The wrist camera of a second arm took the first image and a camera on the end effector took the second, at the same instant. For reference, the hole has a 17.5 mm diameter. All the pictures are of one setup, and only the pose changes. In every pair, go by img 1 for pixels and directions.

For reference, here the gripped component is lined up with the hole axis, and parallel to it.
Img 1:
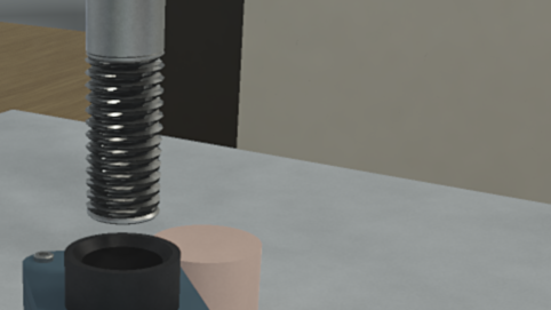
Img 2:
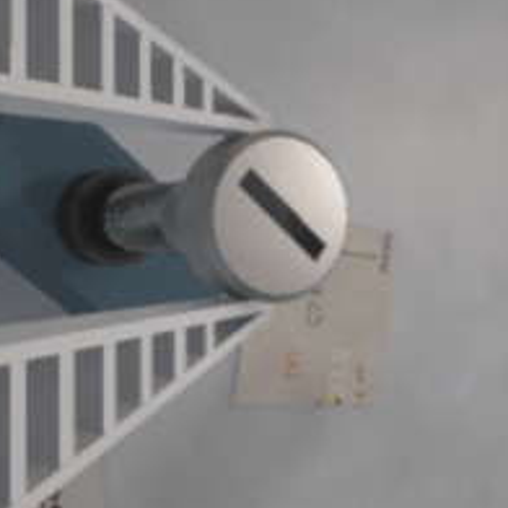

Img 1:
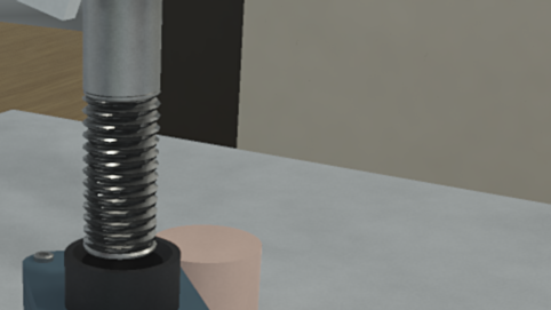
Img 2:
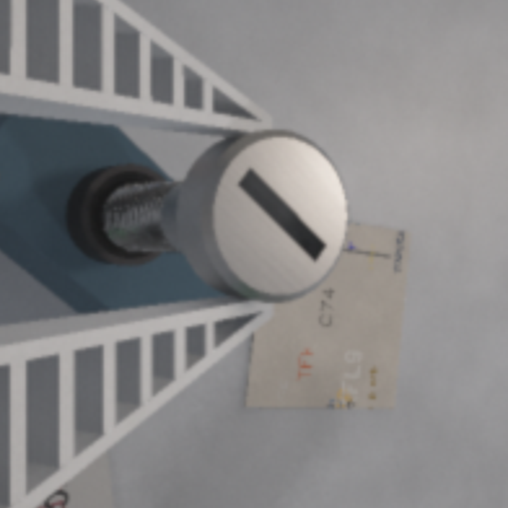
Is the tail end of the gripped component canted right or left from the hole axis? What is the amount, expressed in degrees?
0°
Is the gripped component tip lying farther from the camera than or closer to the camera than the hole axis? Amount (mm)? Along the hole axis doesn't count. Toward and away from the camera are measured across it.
0.3 mm closer

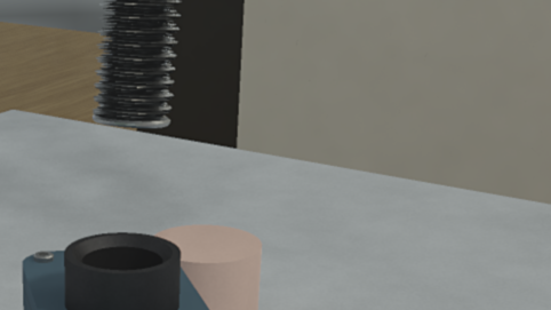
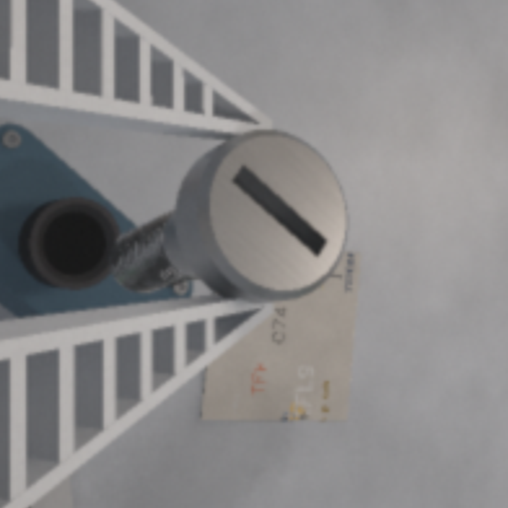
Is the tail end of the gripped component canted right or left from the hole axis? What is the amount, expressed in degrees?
4° right
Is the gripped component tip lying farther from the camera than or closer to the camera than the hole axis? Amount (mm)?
7.0 mm closer
